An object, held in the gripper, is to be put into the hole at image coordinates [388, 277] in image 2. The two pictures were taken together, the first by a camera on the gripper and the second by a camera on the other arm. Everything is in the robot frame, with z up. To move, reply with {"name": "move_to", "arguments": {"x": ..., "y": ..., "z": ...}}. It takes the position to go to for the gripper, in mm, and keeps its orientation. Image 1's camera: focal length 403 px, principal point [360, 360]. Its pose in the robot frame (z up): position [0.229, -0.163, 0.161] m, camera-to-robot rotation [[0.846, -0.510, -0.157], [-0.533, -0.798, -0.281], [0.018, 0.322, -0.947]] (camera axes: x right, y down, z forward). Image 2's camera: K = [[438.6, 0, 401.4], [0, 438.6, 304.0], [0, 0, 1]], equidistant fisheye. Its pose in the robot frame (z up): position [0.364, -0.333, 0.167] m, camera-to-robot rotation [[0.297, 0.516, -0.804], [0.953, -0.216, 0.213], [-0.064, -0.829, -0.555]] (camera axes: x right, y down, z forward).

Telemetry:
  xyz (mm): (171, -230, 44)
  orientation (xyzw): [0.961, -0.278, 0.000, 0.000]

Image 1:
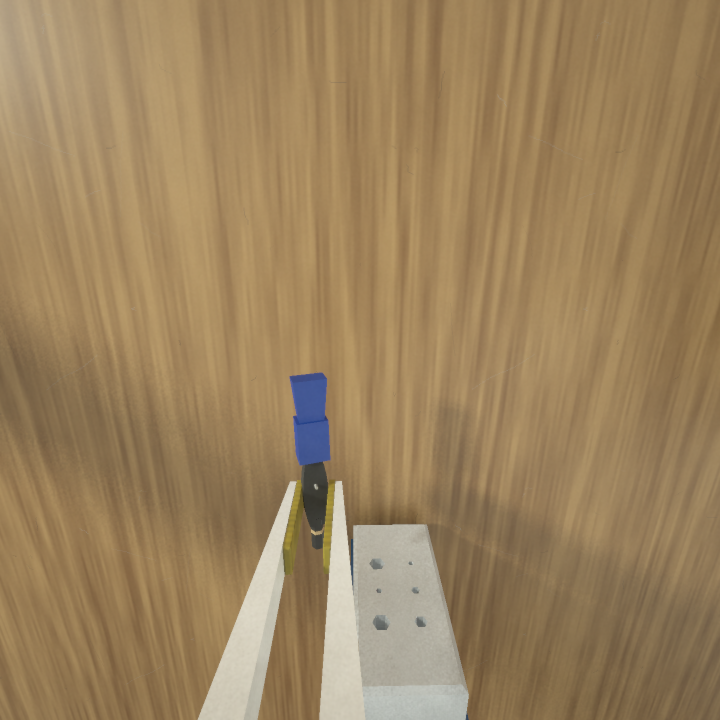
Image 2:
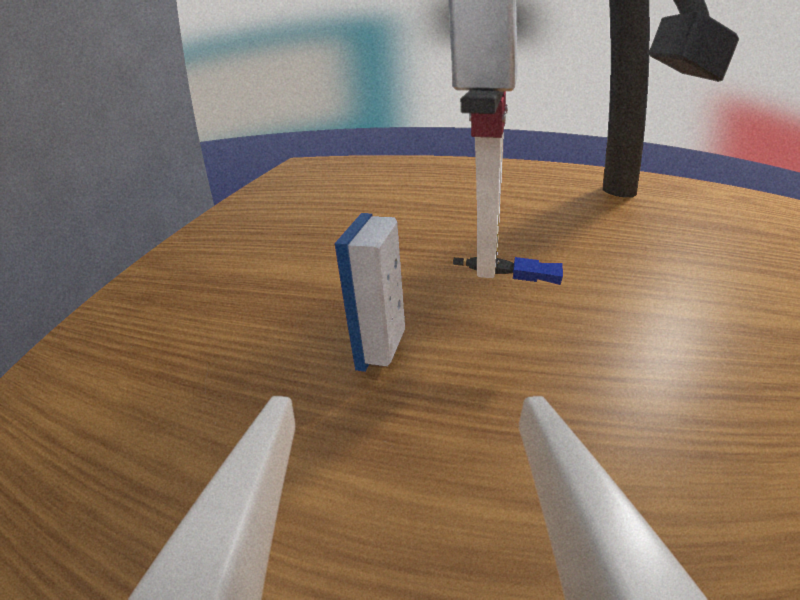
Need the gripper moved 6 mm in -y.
{"name": "move_to", "arguments": {"x": 171, "y": -236, "z": 44}}
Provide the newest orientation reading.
[0.961, -0.278, 0.000, 0.000]
